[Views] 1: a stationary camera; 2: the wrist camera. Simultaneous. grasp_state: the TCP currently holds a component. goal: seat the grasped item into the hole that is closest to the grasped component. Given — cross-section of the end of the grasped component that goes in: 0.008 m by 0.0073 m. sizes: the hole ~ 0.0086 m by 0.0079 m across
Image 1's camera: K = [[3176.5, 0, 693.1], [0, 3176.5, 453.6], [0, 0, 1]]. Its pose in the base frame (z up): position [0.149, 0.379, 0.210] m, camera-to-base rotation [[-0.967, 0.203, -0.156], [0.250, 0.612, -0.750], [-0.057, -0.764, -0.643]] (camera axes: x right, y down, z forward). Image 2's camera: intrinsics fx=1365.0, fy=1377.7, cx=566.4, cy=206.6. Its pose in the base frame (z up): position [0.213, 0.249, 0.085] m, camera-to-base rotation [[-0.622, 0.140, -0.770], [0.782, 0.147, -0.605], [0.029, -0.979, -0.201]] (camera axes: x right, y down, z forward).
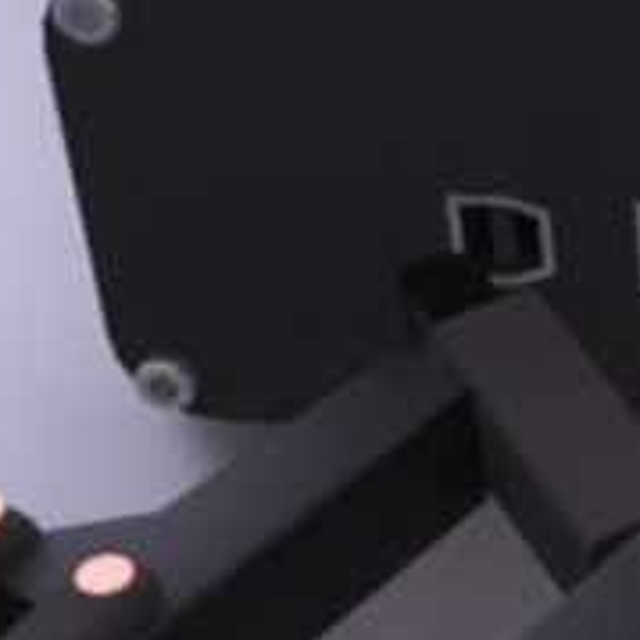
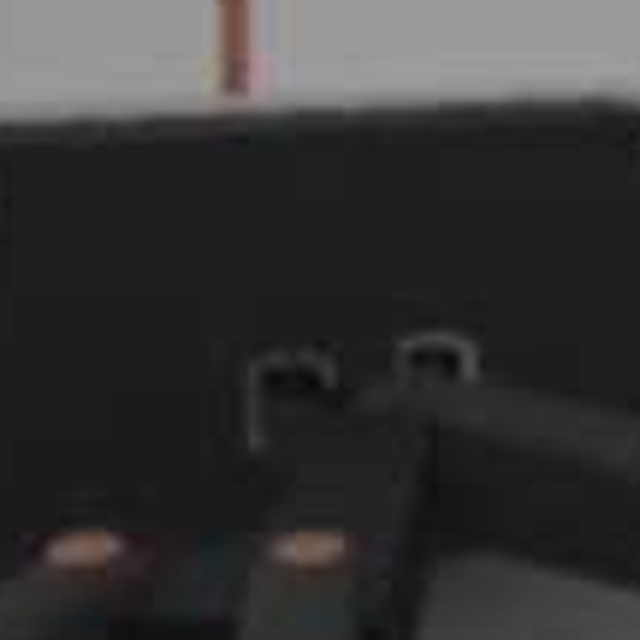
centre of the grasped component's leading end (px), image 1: (436, 286)
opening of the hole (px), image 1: (502, 241)
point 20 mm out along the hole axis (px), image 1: (463, 371)
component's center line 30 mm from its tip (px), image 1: (574, 472)
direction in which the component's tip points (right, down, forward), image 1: [-0.46, -0.57, 0.68]
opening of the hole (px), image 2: (292, 398)
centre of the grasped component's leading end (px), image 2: (284, 414)
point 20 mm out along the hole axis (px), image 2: (354, 458)
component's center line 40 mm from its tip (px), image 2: (627, 501)
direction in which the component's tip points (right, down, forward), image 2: [-0.90, -0.14, 0.42]
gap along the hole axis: 10.2 mm
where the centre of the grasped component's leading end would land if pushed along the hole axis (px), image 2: (255, 386)
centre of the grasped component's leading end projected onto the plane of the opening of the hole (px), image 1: (456, 222)
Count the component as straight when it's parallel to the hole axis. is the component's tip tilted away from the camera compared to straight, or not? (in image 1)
yes
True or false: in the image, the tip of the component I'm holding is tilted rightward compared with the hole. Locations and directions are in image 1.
False
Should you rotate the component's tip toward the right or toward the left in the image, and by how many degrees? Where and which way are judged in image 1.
Toward the right, 33.0°
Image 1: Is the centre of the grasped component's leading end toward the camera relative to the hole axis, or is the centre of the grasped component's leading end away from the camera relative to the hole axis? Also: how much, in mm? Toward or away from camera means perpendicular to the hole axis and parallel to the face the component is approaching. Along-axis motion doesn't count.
toward, 0.6 mm
